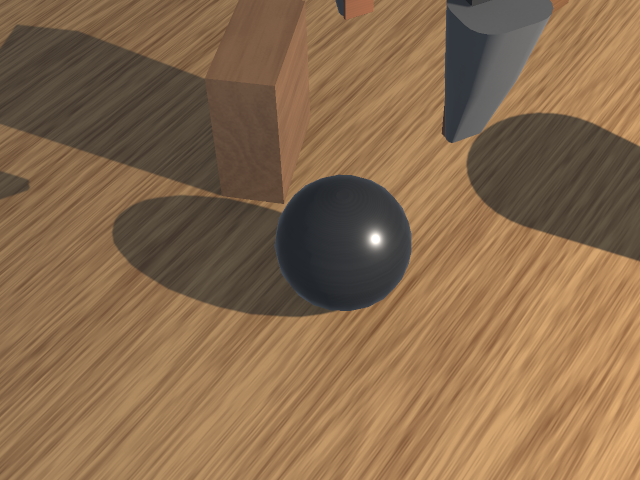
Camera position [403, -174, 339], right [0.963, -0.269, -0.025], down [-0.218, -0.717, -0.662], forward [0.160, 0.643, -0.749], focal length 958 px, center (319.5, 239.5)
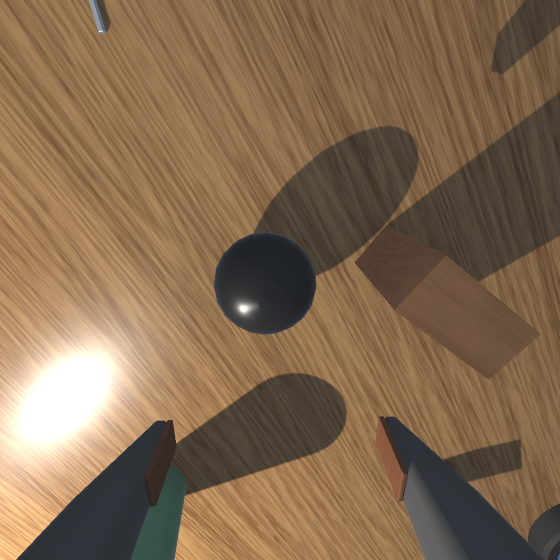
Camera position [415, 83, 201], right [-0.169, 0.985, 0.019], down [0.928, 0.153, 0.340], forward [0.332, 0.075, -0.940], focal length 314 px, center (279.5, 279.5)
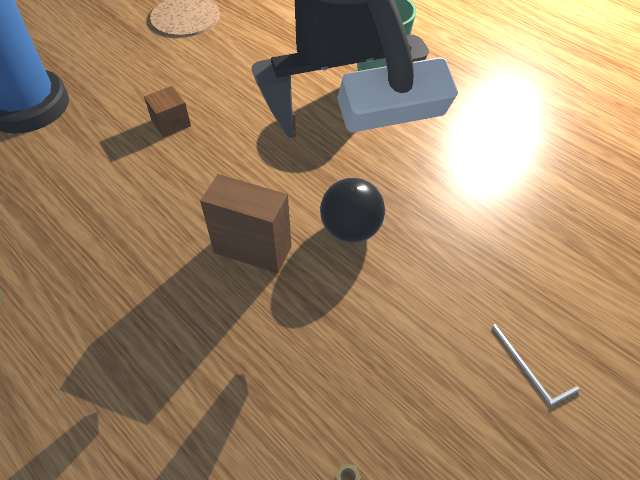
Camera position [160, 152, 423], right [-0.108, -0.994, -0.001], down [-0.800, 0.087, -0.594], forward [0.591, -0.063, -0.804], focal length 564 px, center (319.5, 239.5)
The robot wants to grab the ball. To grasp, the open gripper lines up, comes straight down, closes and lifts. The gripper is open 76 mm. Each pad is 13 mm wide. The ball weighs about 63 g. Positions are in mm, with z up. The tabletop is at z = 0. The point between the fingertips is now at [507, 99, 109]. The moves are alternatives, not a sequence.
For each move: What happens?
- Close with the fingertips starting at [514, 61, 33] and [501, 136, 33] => It slips out as the fingers close.
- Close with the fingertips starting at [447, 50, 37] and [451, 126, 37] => A finger catches its edge, and pushes it aside.
